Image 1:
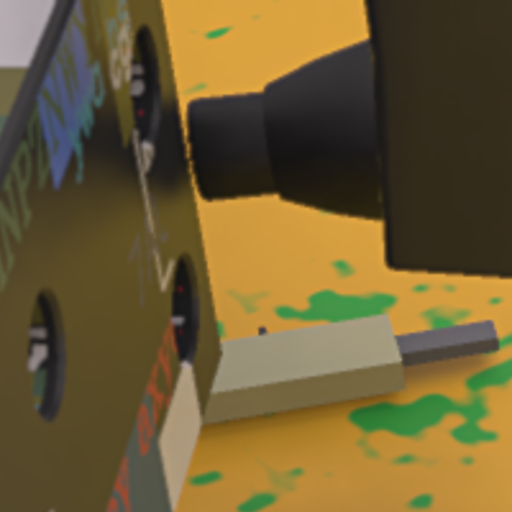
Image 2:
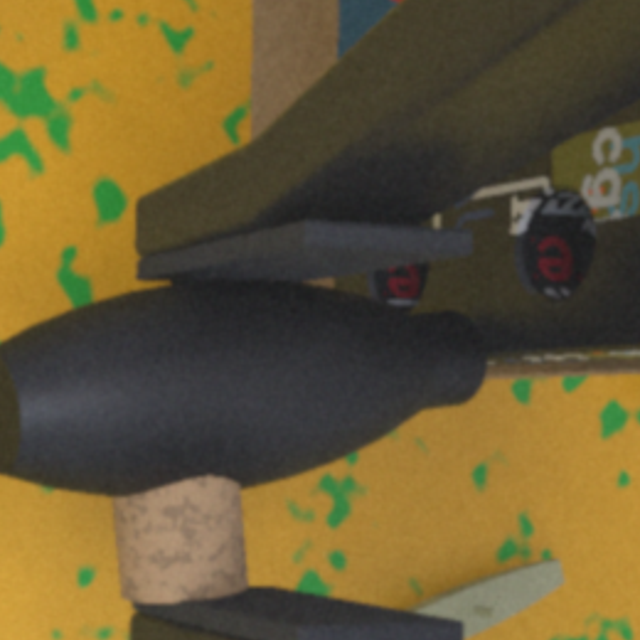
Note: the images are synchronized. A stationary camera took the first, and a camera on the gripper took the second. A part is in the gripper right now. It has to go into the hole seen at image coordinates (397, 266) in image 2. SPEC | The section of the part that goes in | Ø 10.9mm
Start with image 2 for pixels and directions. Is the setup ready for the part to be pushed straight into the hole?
No. Swing the part's tail end 7° toward the top of the picture and 4° away from the viewer, pivoting on its leading end. Shift the part 10.3 mm toward the top of the picture and 13.5 mm away from the viewer. Then slide it straight in.
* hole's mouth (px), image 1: (185, 310)
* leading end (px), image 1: (196, 150)
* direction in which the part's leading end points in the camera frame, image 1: [-0.99, 0.11, -0.03]
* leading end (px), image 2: (455, 357)
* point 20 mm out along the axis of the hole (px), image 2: (254, 257)
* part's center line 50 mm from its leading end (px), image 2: (73, 403)
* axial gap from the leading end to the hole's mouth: 0.8 mm
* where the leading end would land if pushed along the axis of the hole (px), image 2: (461, 358)
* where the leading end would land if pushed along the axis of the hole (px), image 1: (188, 150)
